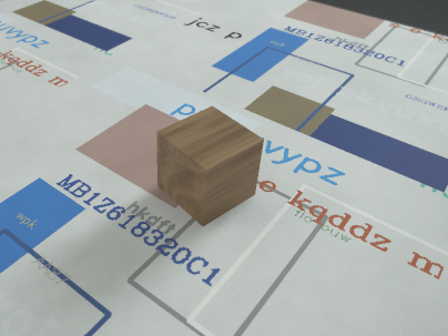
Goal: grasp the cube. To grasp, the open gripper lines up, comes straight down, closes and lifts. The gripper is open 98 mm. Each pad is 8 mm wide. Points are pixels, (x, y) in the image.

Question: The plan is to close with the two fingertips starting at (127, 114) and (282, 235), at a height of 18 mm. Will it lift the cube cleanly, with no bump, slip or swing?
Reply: Yes.
